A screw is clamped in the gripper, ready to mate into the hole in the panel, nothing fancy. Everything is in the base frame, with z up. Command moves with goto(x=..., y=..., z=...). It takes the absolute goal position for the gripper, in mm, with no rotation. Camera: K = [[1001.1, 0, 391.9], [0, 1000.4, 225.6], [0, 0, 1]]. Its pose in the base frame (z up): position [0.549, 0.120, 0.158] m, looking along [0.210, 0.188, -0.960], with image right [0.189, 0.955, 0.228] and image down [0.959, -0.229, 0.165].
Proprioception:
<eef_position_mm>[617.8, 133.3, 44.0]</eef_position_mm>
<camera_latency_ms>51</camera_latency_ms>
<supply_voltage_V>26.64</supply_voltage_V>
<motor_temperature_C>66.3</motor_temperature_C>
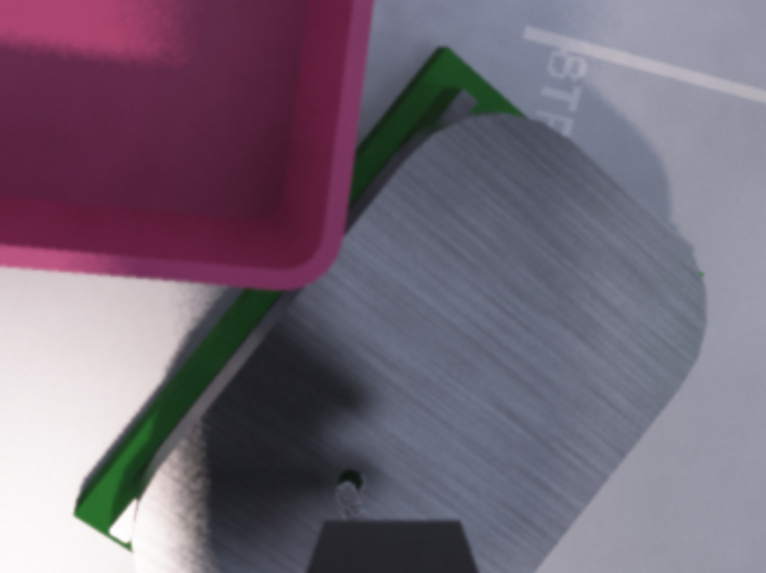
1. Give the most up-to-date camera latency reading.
51 ms
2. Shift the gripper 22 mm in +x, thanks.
goto(x=639.8, y=133.3, z=44.0)
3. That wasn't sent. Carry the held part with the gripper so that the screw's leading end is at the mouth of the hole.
goto(x=618.0, y=134.4, z=41.7)
